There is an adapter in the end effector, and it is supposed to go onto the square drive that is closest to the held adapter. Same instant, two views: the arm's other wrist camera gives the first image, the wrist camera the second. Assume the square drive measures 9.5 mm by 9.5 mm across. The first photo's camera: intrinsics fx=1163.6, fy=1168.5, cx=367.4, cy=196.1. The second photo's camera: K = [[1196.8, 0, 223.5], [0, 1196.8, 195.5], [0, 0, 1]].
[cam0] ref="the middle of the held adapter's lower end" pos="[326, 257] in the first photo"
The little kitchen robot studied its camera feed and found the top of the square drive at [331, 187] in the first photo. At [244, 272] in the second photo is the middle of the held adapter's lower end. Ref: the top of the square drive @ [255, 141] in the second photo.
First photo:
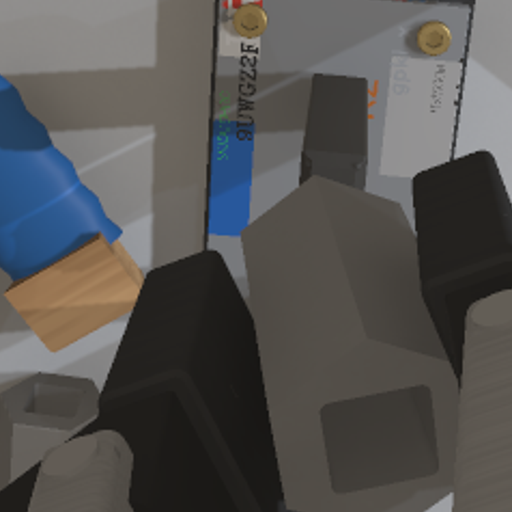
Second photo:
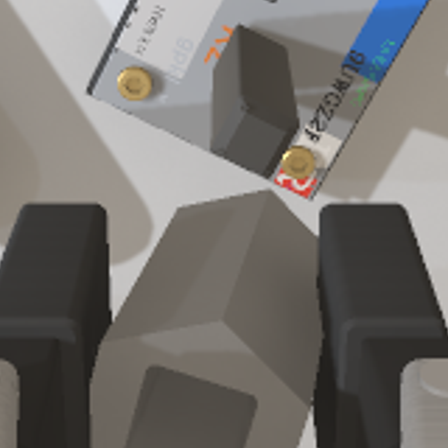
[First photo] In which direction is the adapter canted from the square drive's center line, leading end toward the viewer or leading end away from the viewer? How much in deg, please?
0°

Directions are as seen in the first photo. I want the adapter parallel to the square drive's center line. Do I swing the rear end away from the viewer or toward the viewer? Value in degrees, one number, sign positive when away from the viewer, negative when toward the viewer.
0

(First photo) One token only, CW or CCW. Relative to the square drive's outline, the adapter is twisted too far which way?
CCW

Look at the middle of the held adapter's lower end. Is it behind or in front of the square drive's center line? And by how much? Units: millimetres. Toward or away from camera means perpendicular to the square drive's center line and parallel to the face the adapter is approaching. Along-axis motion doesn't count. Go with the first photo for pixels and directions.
4.5 mm in front

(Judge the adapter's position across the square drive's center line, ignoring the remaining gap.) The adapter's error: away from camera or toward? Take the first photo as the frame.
Toward the camera.

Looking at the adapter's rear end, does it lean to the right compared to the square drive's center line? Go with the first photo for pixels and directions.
Yes

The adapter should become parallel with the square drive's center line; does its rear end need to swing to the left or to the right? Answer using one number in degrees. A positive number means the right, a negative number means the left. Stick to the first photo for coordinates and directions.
-10
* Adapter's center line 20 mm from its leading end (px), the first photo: [353, 348]
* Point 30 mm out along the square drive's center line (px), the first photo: [324, 286]
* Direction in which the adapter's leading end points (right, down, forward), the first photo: [-0.17, -0.41, 0.90]
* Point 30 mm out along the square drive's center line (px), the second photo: [261, 235]
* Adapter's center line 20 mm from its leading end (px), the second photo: [217, 349]
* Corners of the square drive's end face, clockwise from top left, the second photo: [243, 104], [294, 129], [267, 177], [216, 153]
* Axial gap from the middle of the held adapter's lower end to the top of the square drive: 31.4 mm
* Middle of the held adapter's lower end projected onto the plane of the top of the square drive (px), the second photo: [241, 169]
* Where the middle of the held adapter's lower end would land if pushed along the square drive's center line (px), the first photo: [333, 158]

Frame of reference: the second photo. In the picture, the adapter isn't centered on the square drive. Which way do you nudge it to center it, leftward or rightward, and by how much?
Rightward, 2.1 mm

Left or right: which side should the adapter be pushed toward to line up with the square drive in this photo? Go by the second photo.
right
